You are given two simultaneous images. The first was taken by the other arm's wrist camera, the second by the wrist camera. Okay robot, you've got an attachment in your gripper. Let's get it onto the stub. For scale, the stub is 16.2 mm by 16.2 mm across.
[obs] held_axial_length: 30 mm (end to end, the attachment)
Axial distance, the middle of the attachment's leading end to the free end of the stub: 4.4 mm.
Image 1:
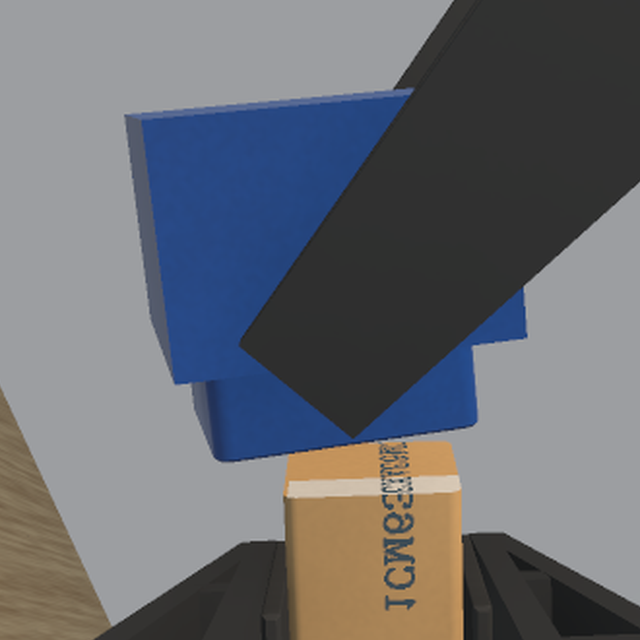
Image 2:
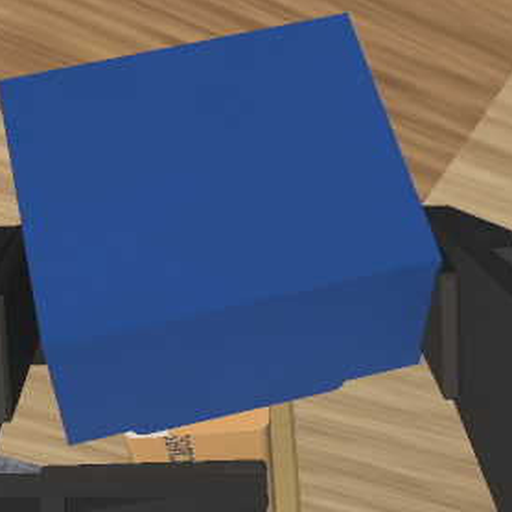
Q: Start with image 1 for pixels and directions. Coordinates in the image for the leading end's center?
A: (329, 416)
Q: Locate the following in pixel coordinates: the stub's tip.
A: (371, 467)
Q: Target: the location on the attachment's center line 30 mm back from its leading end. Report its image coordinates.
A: (296, 102)
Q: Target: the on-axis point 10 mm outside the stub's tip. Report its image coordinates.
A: (368, 366)
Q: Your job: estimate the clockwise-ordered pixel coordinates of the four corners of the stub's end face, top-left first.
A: (289, 445), (450, 440), (462, 492), (282, 498)
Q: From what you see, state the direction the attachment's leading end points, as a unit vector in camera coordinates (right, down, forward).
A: [0.09, 0.98, 0.20]
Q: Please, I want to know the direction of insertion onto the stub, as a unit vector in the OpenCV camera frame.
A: [0.02, 0.97, 0.24]
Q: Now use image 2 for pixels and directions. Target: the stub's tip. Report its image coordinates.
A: (193, 364)
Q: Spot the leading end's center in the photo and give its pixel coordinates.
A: (215, 314)
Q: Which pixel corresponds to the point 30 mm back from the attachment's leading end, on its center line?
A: (208, 166)
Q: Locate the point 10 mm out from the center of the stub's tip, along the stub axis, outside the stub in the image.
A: (187, 329)
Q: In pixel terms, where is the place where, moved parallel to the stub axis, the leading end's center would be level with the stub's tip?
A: (217, 330)
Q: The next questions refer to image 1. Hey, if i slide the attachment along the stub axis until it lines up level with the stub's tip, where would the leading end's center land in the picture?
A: (330, 460)
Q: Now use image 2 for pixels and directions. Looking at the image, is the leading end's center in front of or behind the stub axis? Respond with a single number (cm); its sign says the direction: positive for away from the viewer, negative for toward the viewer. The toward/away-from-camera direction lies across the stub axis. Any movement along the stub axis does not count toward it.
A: 0.36
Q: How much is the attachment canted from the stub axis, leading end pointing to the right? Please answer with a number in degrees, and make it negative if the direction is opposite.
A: -2.7
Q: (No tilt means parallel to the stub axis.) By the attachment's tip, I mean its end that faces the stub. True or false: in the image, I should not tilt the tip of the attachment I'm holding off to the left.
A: True
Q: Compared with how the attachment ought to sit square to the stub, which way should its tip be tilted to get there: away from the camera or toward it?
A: Away from the camera
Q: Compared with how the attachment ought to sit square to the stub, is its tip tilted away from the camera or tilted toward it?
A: Toward it
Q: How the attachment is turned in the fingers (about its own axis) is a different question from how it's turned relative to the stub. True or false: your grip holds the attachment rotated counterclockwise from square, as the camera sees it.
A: True
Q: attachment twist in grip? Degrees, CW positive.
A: -10.9°
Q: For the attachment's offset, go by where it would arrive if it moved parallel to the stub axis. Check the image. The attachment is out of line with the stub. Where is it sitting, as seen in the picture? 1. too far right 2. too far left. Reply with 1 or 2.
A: 1
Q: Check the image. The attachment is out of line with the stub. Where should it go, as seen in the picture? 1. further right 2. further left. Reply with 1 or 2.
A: 2
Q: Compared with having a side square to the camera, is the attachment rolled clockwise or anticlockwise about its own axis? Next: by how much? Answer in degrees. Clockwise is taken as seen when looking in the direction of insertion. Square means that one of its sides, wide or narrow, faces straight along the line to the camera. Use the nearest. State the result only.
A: Anticlockwise, 10.8 deg
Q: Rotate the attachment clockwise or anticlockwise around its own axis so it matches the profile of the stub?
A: Clockwise
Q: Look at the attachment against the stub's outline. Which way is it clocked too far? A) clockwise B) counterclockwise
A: B
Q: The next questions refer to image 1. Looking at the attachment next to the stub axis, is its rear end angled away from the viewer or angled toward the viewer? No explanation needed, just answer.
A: Away
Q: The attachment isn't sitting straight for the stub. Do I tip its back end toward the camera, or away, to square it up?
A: Toward
